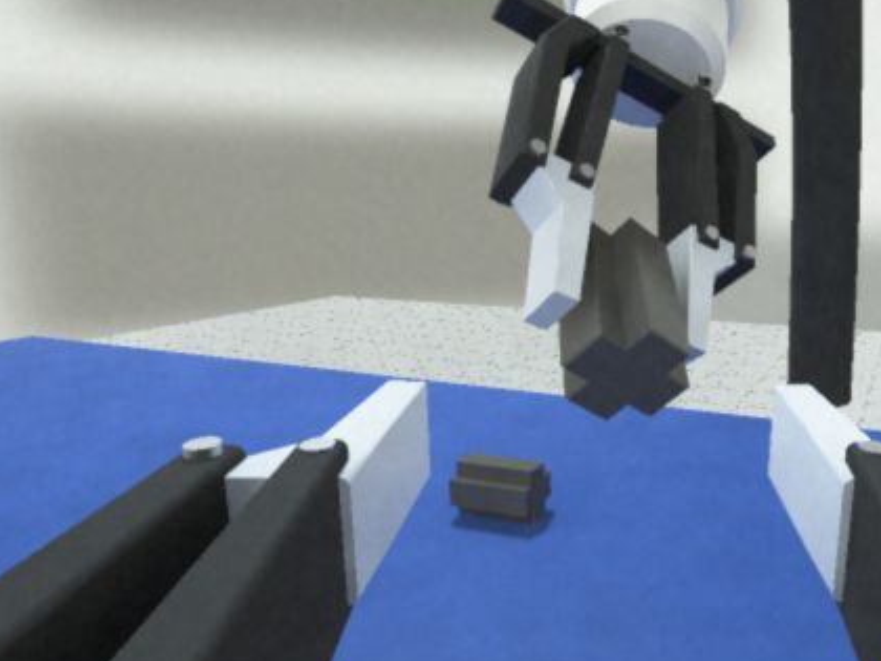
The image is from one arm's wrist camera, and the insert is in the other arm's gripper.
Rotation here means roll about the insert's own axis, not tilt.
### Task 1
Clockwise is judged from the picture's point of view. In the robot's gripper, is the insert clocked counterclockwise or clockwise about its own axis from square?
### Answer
Clockwise
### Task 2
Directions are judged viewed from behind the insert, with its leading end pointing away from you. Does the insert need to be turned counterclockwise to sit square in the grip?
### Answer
No
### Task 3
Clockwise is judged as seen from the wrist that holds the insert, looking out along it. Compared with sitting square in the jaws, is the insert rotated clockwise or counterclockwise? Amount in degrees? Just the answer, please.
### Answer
Counterclockwise, 11.9°
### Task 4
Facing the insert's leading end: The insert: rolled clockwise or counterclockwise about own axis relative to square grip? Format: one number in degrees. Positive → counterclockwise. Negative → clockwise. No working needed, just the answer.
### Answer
-11.9
